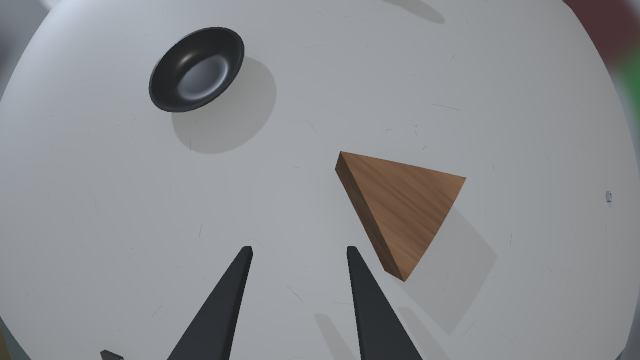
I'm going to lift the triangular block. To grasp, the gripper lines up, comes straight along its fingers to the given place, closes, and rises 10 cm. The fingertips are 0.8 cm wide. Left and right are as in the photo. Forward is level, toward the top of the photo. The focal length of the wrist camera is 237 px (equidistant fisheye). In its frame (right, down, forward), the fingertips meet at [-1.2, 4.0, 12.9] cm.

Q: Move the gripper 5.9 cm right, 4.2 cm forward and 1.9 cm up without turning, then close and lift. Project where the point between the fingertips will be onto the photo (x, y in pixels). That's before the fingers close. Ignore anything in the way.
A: [409, 170]

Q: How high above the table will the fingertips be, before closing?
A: 5.2 cm

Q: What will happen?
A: The fingers miss it, and close on air.

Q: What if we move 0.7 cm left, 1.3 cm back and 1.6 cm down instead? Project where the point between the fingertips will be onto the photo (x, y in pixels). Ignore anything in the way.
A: [289, 268]

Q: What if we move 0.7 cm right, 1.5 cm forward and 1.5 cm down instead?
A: [311, 225]
